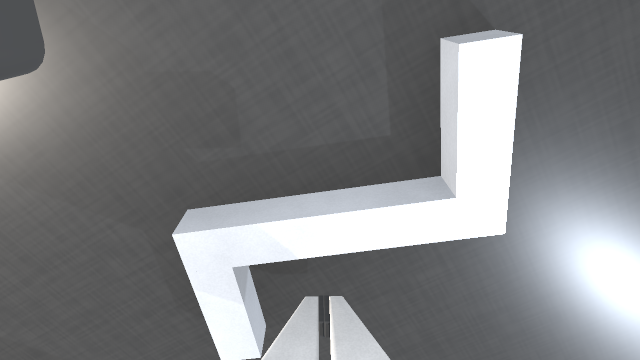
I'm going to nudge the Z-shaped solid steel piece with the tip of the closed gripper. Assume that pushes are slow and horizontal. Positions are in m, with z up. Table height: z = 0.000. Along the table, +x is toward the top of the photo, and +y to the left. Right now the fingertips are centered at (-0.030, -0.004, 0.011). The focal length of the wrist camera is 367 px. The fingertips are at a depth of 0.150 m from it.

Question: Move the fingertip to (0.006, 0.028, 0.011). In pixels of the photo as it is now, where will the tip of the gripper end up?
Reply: (235, 228)

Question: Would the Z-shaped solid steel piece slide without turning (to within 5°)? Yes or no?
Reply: No

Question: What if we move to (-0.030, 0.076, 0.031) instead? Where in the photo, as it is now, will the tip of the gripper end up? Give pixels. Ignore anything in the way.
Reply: (100, 345)

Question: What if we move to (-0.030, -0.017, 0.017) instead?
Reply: (357, 313)
